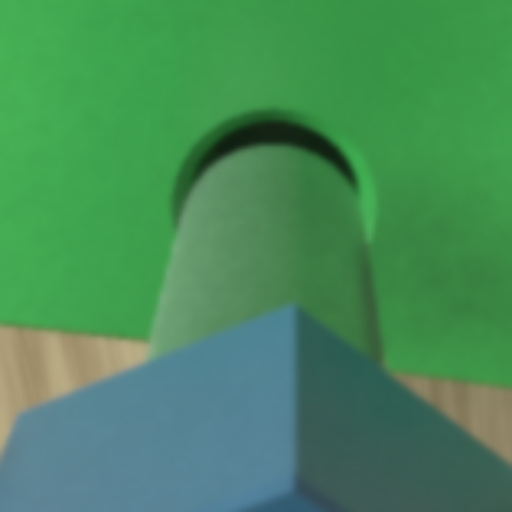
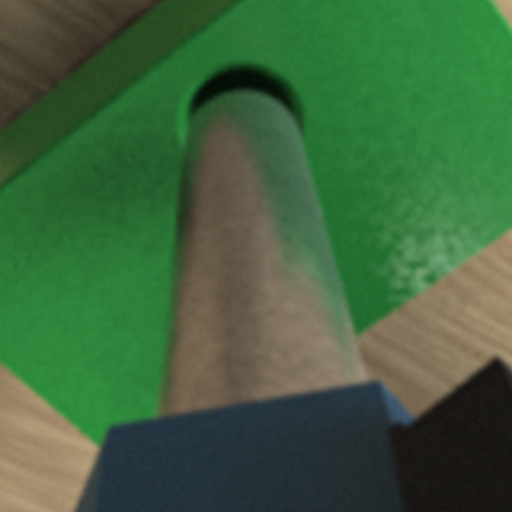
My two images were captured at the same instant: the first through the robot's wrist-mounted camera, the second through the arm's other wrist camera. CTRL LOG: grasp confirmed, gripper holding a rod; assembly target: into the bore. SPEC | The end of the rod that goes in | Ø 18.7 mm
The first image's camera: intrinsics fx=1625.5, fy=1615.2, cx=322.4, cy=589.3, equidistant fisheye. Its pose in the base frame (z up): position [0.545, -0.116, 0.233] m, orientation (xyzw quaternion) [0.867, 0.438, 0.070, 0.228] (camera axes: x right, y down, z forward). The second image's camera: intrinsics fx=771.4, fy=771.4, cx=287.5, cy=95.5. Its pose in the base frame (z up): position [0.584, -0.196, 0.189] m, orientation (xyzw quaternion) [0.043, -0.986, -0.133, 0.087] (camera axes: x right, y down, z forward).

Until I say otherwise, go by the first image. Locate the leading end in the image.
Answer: [272, 234]
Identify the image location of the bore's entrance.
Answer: [273, 208]
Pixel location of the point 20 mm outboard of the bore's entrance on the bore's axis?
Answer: [271, 260]
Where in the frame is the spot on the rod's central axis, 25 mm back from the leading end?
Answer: [268, 310]
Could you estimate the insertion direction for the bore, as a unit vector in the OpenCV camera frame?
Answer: [-0.01, -0.47, 0.88]
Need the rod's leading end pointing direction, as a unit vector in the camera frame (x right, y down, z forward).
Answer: [-0.02, -0.47, 0.88]
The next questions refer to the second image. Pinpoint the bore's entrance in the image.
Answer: [241, 123]
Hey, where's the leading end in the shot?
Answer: [242, 146]
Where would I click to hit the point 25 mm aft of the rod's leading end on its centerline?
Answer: [248, 222]
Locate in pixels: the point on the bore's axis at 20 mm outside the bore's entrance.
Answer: [245, 172]
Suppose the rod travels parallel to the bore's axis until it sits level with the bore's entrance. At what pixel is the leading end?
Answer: [240, 123]
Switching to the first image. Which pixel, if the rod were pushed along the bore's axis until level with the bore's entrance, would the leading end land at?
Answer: [274, 208]
